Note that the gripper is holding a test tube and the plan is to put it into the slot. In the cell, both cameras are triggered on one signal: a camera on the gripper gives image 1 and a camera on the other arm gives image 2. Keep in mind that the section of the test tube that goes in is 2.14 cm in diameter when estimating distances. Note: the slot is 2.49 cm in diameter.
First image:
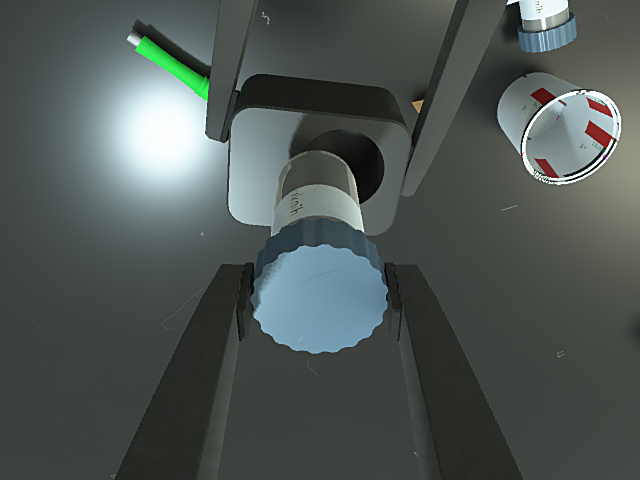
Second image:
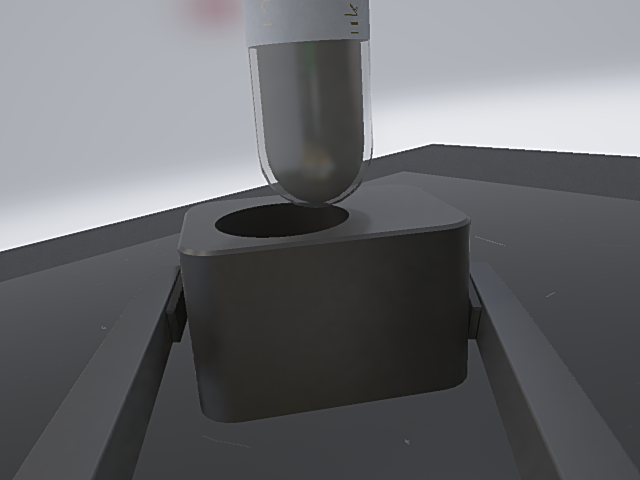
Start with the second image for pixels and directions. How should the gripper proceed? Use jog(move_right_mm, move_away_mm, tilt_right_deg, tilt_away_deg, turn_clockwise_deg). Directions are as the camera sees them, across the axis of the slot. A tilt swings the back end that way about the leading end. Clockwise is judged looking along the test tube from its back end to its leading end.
jog(-7.0, -1.9, 0, 0, 0)
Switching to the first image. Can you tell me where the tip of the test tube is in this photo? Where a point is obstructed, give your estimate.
(315, 173)
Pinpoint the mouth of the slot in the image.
(341, 170)
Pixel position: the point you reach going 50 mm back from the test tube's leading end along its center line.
(318, 277)
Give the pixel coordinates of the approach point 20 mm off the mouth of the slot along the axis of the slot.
(345, 203)
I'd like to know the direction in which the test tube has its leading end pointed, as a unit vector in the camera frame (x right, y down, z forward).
[-0.02, -0.53, 0.85]
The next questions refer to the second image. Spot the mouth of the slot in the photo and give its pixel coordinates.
(282, 218)
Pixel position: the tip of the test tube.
(318, 205)
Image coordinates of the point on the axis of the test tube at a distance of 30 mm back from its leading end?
(307, 36)
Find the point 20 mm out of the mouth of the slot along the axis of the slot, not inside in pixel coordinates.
(273, 107)
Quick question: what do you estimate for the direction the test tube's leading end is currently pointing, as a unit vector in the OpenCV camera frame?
[0.06, 0.95, 0.29]
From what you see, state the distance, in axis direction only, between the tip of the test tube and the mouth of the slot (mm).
1.5 mm
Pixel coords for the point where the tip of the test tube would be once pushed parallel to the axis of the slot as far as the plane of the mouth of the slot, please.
(319, 212)
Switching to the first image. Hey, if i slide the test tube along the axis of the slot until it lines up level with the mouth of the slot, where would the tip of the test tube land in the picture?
(315, 171)
